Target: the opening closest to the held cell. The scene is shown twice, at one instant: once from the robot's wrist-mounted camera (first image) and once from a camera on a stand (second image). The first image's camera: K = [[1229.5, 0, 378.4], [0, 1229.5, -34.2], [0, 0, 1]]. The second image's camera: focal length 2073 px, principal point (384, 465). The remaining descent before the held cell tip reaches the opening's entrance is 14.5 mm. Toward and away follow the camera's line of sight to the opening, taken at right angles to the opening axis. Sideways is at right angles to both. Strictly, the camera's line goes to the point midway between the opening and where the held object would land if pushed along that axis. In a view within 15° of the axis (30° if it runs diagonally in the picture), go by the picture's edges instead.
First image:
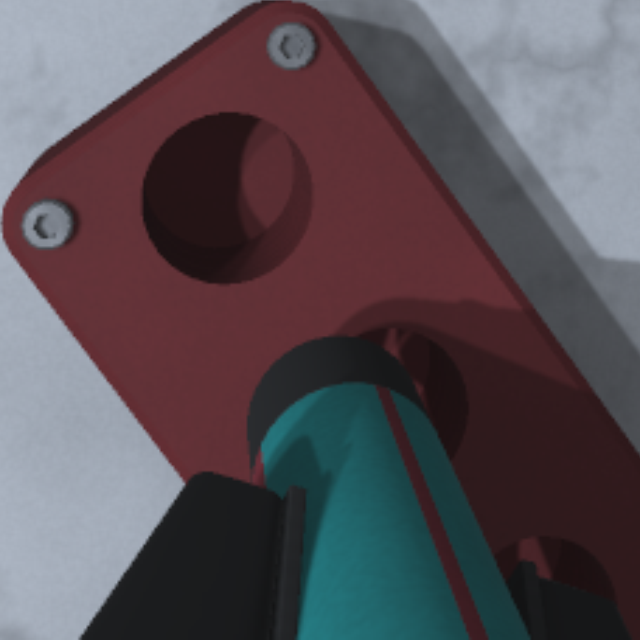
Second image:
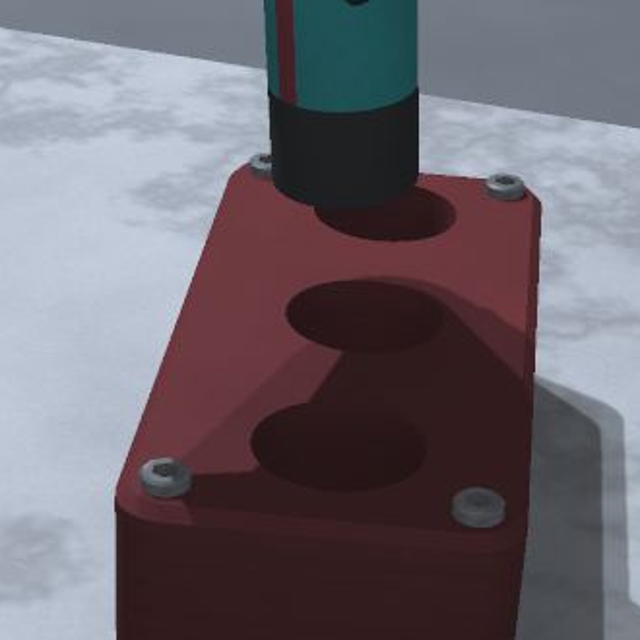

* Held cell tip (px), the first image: (334, 419)
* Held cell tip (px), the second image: (345, 178)
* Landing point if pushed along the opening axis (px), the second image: (339, 282)
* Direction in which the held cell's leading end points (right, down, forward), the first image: [-0.15, -0.06, 0.99]
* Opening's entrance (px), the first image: (386, 413)
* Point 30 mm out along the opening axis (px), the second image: (379, 88)

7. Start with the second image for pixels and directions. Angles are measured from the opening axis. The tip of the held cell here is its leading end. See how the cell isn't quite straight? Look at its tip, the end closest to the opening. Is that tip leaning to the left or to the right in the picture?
Right

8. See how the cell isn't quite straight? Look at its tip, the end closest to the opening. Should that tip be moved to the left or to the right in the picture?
Left

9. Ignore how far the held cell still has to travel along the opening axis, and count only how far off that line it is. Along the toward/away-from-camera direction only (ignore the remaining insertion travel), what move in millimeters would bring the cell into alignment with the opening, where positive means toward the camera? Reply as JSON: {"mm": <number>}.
{"mm": 8.8}

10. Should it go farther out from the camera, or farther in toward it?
Farther in toward the camera, 8.8 mm.
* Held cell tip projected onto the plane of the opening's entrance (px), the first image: (316, 377)
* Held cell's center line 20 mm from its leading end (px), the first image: (359, 514)
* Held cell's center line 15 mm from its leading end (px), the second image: (342, 65)

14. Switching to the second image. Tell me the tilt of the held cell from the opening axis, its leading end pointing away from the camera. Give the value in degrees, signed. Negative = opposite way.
+2.6

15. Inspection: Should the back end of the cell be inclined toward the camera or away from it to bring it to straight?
The back end should be inclined 2.6° away from the camera.
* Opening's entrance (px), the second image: (364, 315)

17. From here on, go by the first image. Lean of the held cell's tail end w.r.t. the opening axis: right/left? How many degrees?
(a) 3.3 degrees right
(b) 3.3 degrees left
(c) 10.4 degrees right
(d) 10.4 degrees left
b

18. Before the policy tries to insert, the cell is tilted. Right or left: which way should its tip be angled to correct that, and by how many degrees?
Left, 3.3 degrees
